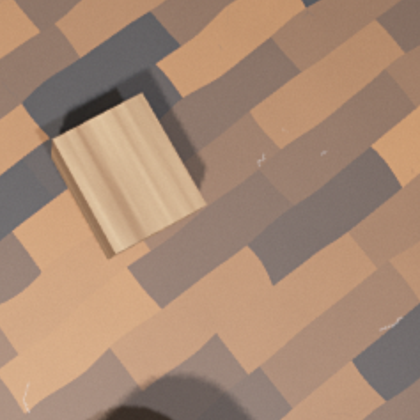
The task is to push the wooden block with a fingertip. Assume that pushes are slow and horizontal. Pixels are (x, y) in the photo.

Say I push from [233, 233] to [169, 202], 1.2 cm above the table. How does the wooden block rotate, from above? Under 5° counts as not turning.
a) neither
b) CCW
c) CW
a
